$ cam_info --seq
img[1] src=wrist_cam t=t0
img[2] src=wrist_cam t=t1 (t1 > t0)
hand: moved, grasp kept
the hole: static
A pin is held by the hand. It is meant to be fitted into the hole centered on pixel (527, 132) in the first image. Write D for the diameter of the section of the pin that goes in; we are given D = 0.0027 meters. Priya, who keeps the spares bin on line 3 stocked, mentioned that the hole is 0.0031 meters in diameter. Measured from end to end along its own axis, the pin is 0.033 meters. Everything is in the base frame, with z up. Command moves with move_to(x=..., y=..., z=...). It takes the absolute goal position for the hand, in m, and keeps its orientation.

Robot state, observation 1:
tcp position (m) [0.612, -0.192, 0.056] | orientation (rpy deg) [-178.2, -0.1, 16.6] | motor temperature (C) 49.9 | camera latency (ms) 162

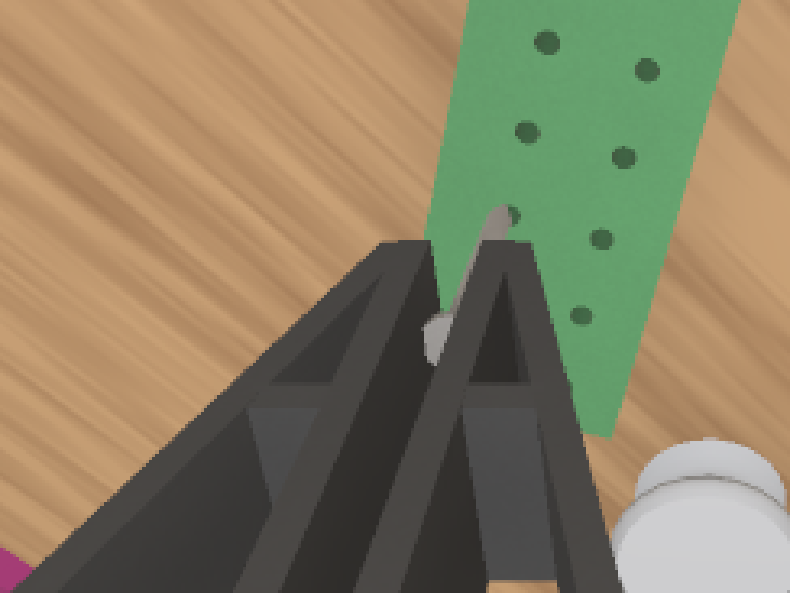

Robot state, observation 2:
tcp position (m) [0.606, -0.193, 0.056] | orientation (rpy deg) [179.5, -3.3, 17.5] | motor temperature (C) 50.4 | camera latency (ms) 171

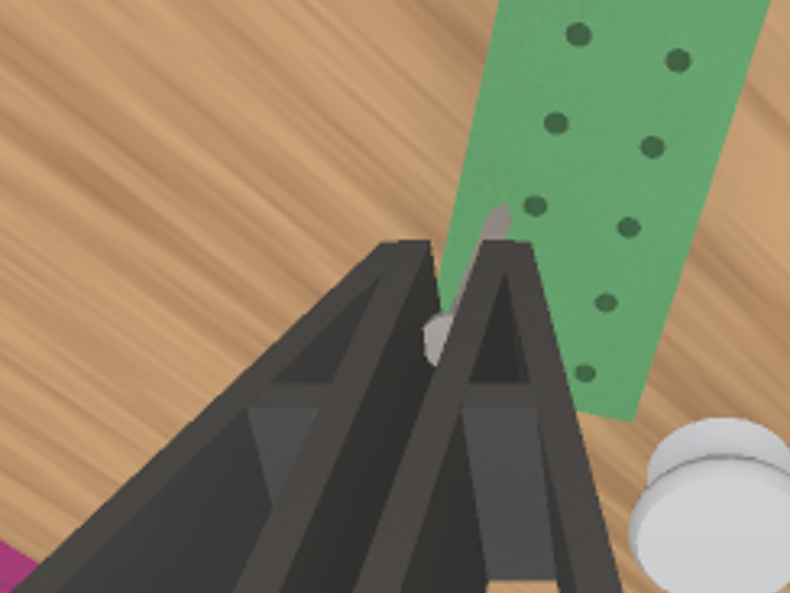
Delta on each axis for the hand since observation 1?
[-0.006, -0.001, 0.000]

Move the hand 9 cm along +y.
move_to(x=0.606, y=-0.103, z=0.056)
